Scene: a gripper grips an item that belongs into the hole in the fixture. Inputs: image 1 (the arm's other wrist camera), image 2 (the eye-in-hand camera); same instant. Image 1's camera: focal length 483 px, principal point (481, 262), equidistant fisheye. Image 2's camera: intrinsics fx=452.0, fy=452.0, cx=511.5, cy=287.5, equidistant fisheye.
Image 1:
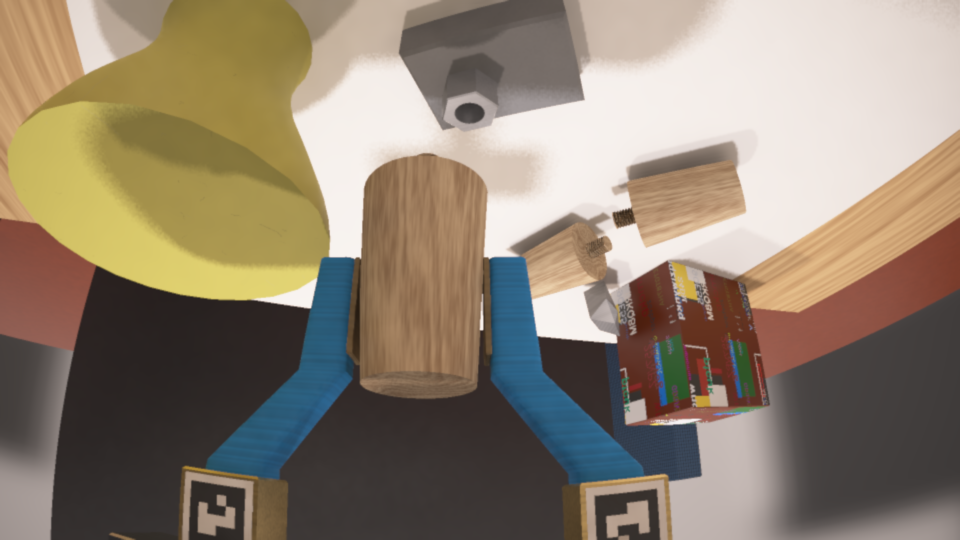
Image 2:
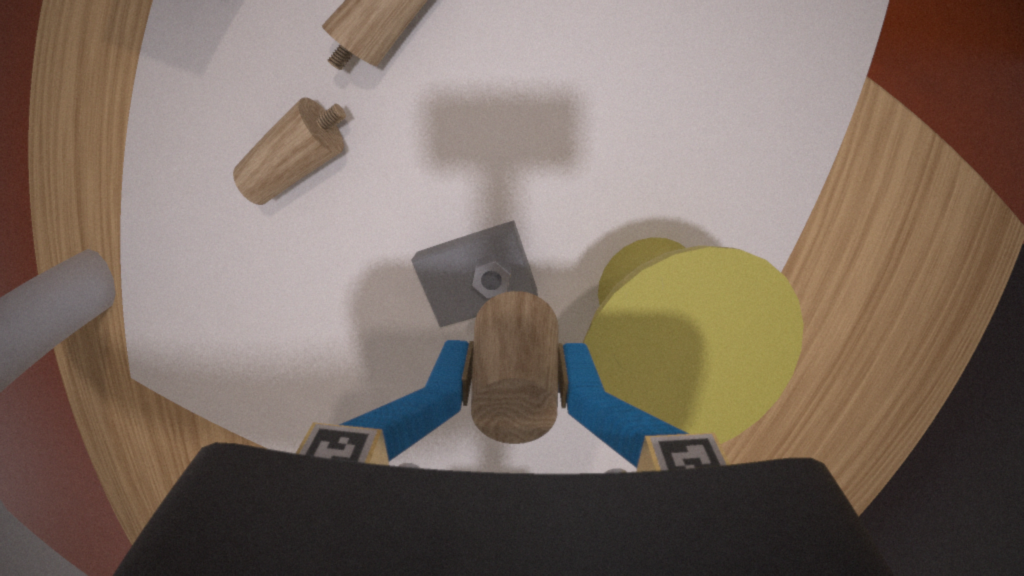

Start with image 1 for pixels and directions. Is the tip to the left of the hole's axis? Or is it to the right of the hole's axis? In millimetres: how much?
left, 11 mm

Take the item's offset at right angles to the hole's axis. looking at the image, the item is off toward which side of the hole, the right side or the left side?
the left side

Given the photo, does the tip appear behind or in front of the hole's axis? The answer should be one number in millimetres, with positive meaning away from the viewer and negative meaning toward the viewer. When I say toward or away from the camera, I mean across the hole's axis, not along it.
-4

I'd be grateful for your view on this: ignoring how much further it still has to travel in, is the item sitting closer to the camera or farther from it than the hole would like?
closer

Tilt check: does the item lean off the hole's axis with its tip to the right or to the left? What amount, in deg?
0 degrees

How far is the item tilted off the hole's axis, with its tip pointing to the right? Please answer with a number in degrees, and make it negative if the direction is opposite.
0
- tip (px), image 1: (427, 162)
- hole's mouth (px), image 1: (469, 113)
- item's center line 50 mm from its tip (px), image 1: (419, 359)
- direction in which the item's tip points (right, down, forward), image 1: [-0.02, -0.88, 0.47]
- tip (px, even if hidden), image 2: (516, 315)
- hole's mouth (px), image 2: (491, 280)
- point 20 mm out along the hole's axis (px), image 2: (488, 300)
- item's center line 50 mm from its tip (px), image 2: (514, 400)
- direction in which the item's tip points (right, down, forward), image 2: [0.02, -0.41, 0.91]
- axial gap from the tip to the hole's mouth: 22 mm
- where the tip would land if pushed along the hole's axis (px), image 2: (517, 292)
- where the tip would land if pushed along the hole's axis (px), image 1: (431, 101)
